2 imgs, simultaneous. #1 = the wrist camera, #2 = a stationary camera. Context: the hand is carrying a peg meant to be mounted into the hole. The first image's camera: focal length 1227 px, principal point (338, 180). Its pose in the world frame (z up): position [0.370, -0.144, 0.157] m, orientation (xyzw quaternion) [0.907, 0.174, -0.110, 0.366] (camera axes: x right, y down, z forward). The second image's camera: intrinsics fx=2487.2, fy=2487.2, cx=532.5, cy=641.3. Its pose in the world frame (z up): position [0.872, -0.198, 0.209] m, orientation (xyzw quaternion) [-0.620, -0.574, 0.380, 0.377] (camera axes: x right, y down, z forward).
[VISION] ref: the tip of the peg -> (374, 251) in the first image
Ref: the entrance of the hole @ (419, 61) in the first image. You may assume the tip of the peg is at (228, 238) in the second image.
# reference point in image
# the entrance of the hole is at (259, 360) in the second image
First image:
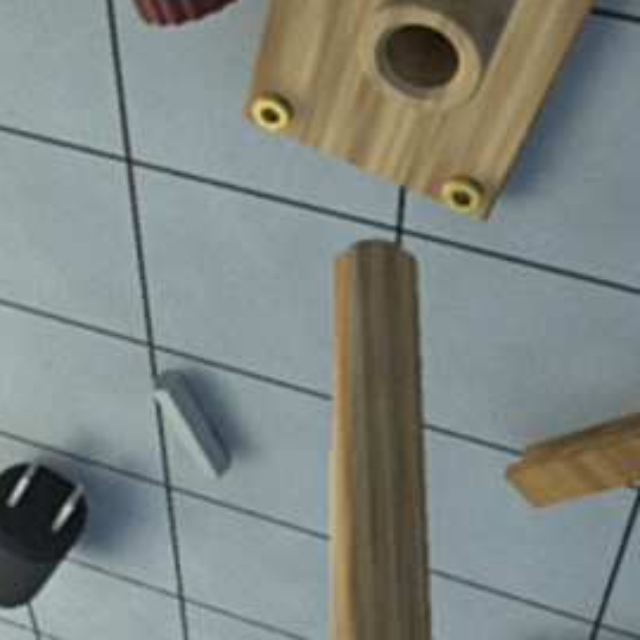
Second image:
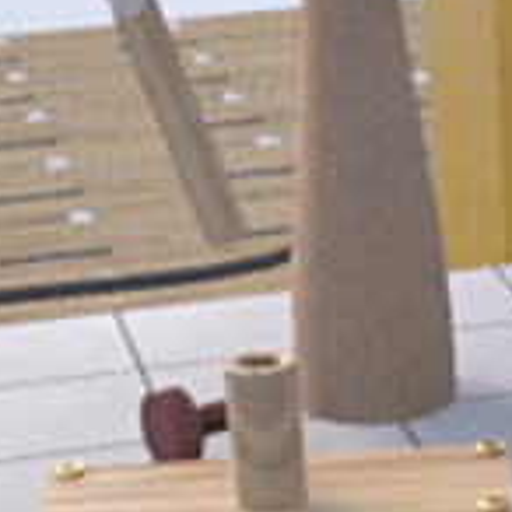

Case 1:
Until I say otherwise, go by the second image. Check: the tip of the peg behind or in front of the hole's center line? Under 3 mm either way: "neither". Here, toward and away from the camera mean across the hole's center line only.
in front
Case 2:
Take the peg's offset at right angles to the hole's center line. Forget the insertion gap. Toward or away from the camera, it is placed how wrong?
Too much toward the camera
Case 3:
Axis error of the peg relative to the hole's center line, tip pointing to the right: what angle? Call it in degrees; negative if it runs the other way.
14
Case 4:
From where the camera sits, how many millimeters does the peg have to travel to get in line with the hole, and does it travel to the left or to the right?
4.3 mm, to the right
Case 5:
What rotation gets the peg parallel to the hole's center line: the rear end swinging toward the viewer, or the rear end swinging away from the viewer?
away
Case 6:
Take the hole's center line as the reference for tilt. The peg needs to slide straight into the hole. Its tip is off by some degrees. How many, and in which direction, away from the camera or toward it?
22 degrees, away from the camera.
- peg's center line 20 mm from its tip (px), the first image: (377, 430)
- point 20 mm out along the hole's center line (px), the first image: (368, 162)
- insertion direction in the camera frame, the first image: [0.33, -0.63, 0.71]
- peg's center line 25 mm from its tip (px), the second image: (189, 143)
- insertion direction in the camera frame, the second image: [0.04, 0.90, 0.43]
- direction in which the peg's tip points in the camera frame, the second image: [0.22, 0.65, 0.73]
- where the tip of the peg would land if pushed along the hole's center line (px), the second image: (240, 368)
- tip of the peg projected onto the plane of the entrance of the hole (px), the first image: (444, 99)
